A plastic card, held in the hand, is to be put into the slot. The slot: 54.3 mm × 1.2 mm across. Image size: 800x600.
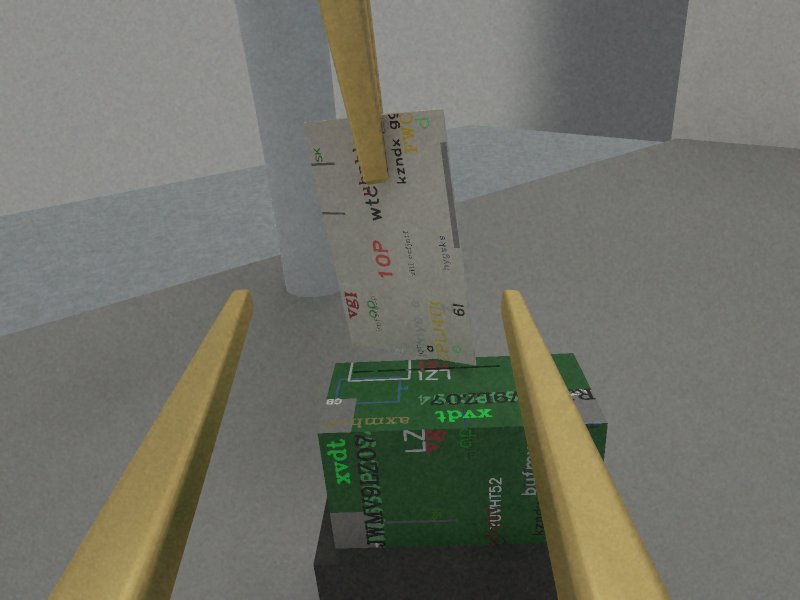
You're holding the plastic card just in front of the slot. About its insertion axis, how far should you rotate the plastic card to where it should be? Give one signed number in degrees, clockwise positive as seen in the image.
-31°

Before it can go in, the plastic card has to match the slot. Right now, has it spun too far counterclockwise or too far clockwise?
clockwise

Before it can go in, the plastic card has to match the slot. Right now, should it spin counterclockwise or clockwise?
counterclockwise

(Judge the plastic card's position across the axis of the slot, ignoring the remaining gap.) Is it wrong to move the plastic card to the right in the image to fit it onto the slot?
No

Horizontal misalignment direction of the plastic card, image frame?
left

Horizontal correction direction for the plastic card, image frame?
right

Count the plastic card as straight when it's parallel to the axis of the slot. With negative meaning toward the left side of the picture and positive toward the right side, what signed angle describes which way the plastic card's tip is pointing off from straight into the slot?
+6°

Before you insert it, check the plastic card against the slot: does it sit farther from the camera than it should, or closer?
Farther

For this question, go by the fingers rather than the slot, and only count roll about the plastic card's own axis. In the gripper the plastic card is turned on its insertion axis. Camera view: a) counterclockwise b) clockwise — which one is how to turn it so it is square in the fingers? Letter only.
a

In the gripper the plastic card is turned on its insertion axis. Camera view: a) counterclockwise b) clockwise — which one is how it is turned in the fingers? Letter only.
b

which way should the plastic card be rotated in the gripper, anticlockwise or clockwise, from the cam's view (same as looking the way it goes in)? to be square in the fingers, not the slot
anticlockwise
